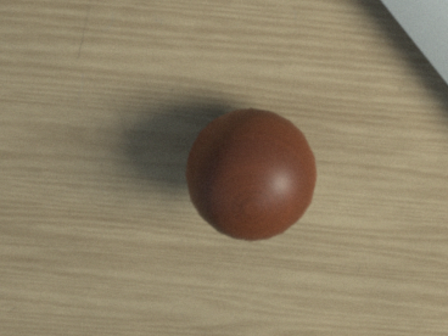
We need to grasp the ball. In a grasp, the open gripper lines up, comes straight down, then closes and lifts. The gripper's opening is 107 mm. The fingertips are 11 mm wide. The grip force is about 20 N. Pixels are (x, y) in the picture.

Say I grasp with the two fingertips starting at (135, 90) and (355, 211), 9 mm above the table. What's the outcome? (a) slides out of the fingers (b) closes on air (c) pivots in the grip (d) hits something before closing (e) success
e
